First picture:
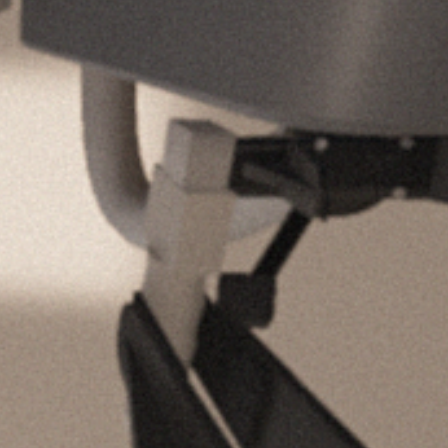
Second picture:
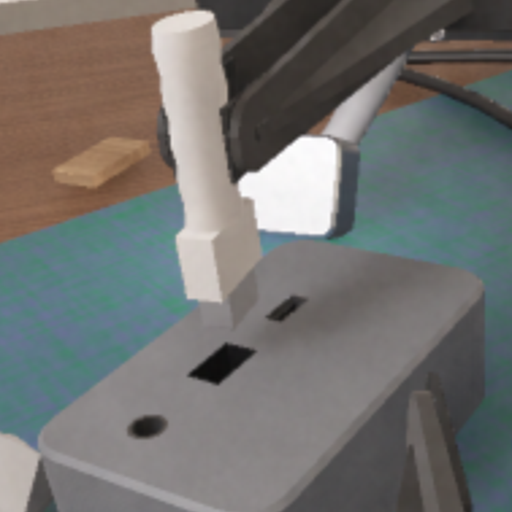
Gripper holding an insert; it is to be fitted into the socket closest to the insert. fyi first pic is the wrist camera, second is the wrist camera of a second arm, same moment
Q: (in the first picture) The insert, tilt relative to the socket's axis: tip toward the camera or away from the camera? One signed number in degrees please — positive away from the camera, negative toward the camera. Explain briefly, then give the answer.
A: Tip at (200,125)
30 mm back along its center line: (174,277)
If it were straight, that would be at (174,277)
The difference has a component of 0.0 px away from the camera
At about 1.88 px/mm, that's 0.0 / 1.88 = 0.0 mm
Its rear end leans asin(0.0 / 30) = 0° that way
So: 0
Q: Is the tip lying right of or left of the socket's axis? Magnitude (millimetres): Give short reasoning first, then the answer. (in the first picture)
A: Tip at (200,125), socket at (193,63)
Gap along the axis ≈ 9.7 mm
Pushed straight in, it lands at (210,67)
Its miss has a component of 17.7 px right
Scale that way ≈ 5.88 px/mm
Offset = 17.7 / 5.88 = 3.0 mm
So: 3.0 mm right
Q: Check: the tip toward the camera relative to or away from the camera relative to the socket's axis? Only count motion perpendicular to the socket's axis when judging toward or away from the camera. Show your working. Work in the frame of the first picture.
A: The first picture: tip at (200,125), socket at (193,63)
The second picture: tip at (231,313), socket at (222,363)
Let g be the gap along the axis, d the offset away from the first picture's camera, and s the offset to the right in the first picture
s ≈ 3.0 mm
In the first picture it looks 10.2 mm out along the axis: 1.0 g - 0.09 d = 10.2
In the second picture it looks 11.1 mm out along the axis: 0.85 g - 0.52 d - 0.11 s = 11.1
Solving: g = 9.6 mm, d = -6.2 mm
So: Toward
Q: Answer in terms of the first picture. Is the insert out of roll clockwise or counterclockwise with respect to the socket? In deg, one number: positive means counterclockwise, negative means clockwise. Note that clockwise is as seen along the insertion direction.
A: 11
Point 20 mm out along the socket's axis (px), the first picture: (175,172)
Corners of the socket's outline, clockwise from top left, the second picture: (185,375), (226,342), (258,350), (218,385)
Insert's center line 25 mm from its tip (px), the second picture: (215,215)
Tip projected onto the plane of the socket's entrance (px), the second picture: (237,348)
